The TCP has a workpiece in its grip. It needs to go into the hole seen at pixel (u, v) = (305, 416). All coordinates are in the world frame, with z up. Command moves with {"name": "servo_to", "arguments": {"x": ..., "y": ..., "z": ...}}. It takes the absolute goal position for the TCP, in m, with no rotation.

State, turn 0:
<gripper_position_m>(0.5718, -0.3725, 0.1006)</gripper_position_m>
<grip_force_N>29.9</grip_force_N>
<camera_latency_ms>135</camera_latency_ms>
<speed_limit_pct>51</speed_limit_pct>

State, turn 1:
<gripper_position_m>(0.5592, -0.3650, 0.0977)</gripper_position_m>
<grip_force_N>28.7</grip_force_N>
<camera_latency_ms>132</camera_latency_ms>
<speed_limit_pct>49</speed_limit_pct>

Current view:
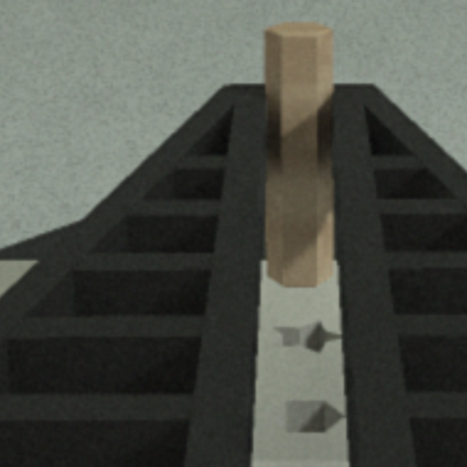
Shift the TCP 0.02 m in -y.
{"name": "servo_to", "arguments": {"x": 0.5592, "y": -0.3850, "z": 0.0977}}

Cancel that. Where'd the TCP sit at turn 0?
(0.5718, -0.3725, 0.1006)

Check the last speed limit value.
49%
